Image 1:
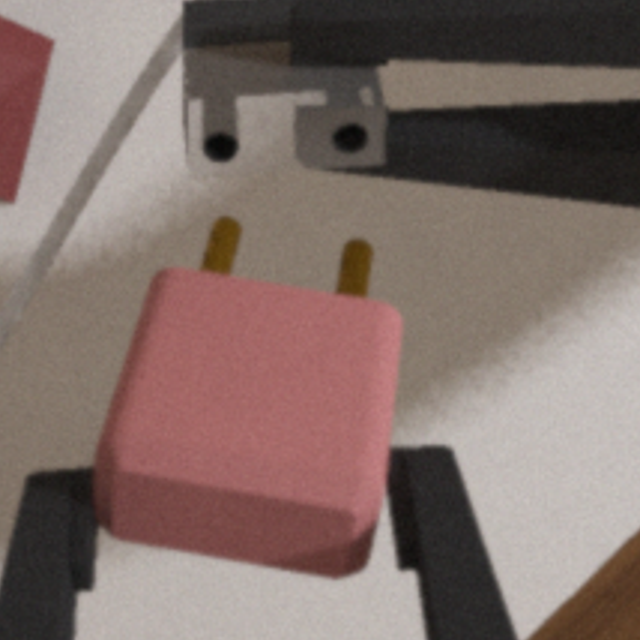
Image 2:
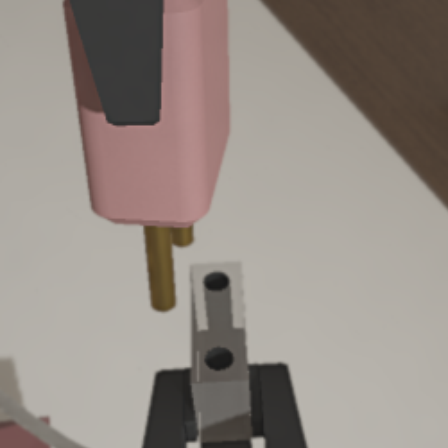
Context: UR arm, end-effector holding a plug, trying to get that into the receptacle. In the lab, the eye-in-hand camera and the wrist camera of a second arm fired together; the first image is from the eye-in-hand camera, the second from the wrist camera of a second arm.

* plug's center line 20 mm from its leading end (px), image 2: [166, 173]
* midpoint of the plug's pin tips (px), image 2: [173, 272]

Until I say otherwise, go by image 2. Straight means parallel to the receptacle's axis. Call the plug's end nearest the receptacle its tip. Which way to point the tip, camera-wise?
Away from the camera.

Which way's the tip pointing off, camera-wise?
Toward the camera.

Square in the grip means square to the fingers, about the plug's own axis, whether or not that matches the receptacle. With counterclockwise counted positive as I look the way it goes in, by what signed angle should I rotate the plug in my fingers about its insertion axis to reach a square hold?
9°

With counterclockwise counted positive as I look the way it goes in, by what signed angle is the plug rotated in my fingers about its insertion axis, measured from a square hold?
-9°
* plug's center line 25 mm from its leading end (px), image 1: [267, 353]

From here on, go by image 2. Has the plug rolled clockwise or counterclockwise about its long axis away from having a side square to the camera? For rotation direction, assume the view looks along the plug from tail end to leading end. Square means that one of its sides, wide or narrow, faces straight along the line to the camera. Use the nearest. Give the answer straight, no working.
clockwise
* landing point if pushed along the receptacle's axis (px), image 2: [180, 320]

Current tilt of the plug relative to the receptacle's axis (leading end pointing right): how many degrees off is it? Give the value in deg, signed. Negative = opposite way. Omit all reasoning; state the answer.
-3

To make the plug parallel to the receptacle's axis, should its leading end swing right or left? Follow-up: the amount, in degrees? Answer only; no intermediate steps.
3° right
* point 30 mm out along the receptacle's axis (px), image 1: [297, 275]
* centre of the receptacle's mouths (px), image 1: [285, 143]
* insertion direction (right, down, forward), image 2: [0.03, 0.67, 0.74]
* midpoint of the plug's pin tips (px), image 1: [292, 237]
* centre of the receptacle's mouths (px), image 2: [217, 318]
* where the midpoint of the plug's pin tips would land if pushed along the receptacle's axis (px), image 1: [287, 182]

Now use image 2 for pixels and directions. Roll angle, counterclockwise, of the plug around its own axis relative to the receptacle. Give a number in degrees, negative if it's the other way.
-9
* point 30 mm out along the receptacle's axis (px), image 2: [207, 199]
